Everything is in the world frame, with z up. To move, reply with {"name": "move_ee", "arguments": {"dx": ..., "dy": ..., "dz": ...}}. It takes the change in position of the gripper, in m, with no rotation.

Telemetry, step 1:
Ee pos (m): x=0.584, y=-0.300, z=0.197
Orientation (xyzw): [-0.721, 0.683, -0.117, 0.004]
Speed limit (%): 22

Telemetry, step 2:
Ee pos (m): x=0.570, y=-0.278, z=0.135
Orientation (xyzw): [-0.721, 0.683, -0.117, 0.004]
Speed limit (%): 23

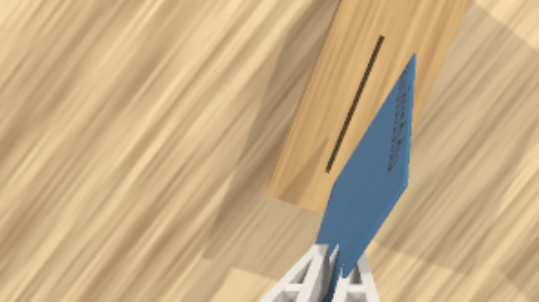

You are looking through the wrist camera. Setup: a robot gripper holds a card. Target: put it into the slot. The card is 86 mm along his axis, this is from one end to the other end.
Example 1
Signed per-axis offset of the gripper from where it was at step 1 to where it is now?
x=-0.014, y=0.022, z=-0.062
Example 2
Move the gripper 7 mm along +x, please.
{"name": "move_ee", "arguments": {"dx": 0.007, "dy": 0.000, "dz": 0.000}}
